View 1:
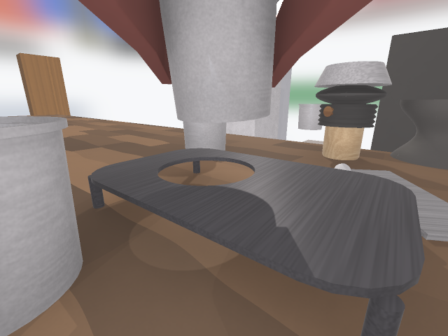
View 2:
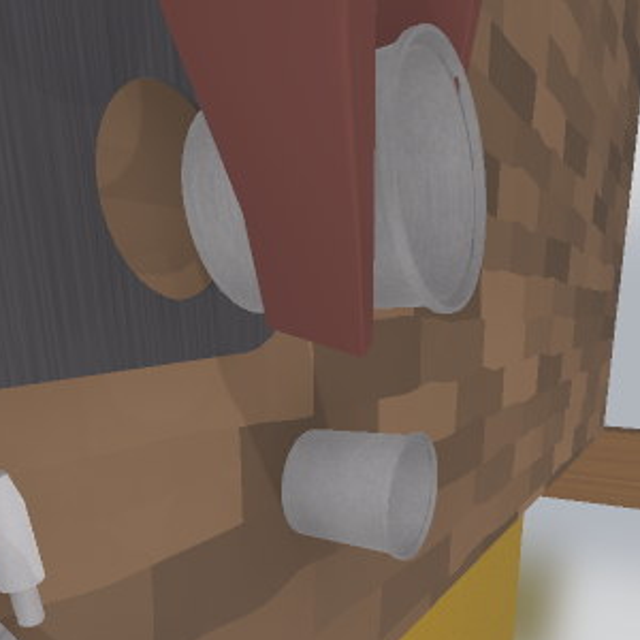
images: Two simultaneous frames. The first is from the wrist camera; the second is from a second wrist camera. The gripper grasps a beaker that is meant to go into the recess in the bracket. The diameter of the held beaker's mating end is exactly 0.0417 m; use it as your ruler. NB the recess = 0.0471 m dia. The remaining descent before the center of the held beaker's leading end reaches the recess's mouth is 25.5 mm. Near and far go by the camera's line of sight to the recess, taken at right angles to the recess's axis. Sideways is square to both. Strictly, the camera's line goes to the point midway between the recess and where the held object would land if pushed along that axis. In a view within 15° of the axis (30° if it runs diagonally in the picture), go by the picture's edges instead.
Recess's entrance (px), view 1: (206,168)
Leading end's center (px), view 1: (223,114)
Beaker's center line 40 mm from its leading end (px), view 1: (218,11)
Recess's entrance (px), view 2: (175,195)
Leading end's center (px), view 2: (250,211)
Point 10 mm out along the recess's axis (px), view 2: (210,193)
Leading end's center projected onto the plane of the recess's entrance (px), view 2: (157,215)
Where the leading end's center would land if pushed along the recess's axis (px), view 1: (223,168)
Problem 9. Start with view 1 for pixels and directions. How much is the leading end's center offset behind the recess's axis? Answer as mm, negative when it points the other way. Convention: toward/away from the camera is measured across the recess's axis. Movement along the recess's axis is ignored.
0
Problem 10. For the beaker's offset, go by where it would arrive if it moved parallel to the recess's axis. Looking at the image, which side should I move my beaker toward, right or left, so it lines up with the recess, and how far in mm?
Left, 8 mm
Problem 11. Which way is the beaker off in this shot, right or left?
It's off to the right.
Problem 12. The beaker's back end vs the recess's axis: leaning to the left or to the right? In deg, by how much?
Left, 3°
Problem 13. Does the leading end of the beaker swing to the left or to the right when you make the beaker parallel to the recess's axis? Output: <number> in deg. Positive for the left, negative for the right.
+3
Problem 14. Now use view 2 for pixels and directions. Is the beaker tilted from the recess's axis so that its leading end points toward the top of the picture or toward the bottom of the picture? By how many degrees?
Down, 5°
